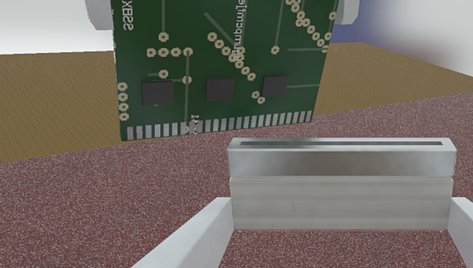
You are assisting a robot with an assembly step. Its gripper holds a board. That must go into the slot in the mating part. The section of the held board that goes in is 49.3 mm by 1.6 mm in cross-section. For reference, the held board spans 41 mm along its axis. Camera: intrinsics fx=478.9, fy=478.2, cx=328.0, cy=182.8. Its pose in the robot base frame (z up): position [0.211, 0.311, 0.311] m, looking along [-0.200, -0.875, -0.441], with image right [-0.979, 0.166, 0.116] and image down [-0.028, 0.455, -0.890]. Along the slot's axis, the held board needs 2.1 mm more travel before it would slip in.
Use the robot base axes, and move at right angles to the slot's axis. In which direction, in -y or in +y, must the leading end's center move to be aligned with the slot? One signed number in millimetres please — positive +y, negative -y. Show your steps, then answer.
Move right ≈ 29.1 mm, along [-0.99, 0.06, 0.11]
Move away from the camera ≈ -7.2 mm, along [-0.07, -1.00, -0.02]
y: 29.1 × 0.06 + -7.2 × -1.0 = 8.9 mm
=> 8.9

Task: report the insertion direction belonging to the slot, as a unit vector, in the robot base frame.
[-0.11, 0.03, -0.99]

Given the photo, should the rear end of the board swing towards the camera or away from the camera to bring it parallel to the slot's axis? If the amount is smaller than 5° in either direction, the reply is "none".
away

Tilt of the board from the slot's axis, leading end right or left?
left

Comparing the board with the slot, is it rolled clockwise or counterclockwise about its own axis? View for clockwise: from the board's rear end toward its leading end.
counterclockwise

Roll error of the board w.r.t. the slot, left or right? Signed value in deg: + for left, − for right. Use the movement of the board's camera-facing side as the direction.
-29

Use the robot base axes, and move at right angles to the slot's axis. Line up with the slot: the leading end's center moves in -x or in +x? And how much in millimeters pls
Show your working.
Move right ≈ 29.1 mm, along [-0.99, 0.06, 0.11]
Move away from the camera ≈ -7.2 mm, along [-0.07, -1.00, -0.02]
x: 29.1 × -0.99 + -7.2 × -0.07 = -28.3 mm
=> -x, 28.3 mm

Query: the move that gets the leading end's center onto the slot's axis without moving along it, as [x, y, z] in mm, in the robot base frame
[-28.4, 9.0, 3.5]

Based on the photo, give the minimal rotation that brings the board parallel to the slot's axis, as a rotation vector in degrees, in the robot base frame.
[15, 10, -1]

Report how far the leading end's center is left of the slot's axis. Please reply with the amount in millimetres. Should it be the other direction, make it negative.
29.1

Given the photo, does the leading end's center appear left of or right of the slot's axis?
left

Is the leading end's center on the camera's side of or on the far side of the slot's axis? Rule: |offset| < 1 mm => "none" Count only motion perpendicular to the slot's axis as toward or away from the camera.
far side
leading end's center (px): [224, 129]
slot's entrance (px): [341, 143]
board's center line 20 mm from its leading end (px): [231, 57]
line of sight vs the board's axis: 55°
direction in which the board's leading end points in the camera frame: [-0.21, 0.75, 0.62]
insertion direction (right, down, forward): [0.00, 0.90, 0.44]
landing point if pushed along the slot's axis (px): [225, 137]
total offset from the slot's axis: 30.0 mm
